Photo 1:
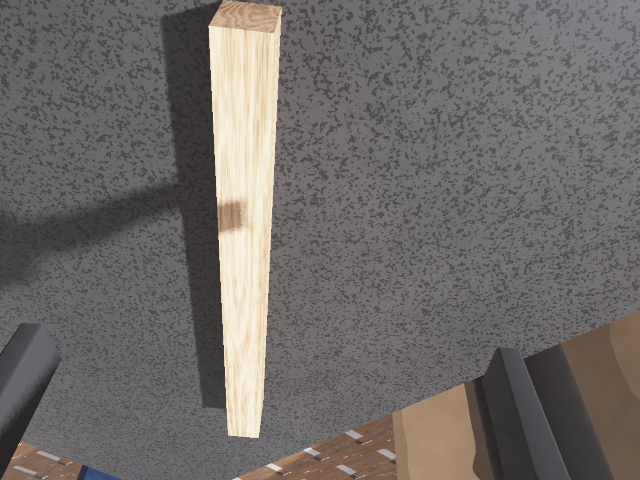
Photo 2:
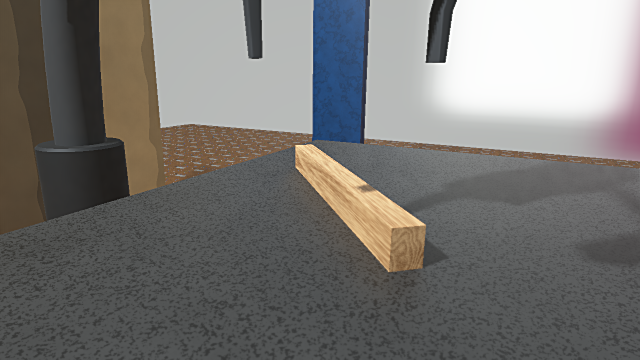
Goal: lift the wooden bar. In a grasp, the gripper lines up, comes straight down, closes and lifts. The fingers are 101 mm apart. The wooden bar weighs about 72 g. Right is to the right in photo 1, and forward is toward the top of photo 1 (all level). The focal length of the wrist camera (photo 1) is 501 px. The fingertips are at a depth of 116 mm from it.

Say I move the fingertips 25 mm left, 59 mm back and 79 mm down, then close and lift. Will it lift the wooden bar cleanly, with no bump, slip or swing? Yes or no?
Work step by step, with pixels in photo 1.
Open fingertips: (124, 274) and (360, 286)
Their height above the table: 28 mm
Way in: clear.
Between the pads: nothing. They close 4 mm short of it.
Answer: No
